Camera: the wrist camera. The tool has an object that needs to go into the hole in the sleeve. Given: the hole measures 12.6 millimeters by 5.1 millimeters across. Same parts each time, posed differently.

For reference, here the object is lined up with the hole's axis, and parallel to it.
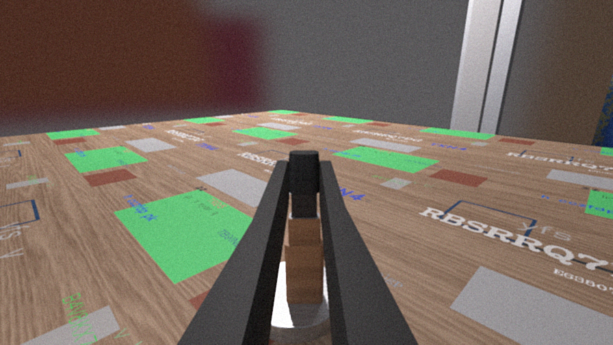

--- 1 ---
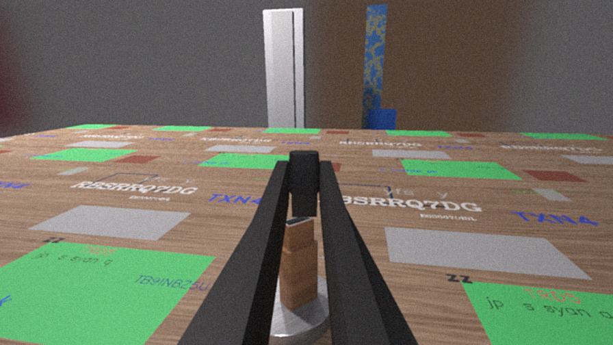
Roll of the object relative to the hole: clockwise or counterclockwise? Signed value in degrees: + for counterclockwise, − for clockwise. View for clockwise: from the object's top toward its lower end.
-32.5

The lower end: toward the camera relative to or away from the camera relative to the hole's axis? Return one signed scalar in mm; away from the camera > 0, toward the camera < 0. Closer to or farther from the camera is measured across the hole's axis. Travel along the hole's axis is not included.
-4.7

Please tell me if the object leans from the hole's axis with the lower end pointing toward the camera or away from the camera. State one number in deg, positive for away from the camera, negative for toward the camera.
0.6

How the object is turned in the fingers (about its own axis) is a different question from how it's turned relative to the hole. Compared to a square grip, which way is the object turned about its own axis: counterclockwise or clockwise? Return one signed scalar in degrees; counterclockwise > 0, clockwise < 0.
2.9

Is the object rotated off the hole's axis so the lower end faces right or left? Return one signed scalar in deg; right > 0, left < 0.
-0.4
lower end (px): [304, 215]
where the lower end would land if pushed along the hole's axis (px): [304, 224]
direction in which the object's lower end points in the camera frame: [0.00, 0.95, 0.31]

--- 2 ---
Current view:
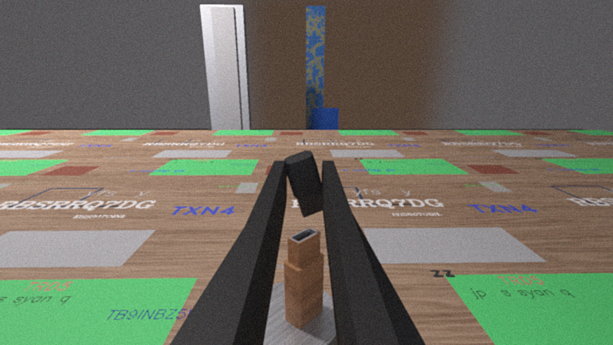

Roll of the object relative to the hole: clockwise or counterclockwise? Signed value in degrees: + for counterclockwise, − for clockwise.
-30.6

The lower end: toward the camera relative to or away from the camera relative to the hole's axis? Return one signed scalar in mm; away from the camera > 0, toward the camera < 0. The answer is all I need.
6.9

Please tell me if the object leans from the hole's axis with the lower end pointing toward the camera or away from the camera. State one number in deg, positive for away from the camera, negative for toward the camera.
13.8

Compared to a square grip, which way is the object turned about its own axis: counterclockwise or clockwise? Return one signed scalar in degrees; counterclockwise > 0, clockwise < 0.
17.5

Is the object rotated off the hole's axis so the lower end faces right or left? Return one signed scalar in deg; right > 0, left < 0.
13.6
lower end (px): [313, 211]
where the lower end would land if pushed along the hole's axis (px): [313, 227]
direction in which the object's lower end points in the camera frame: [0.23, 0.83, 0.51]
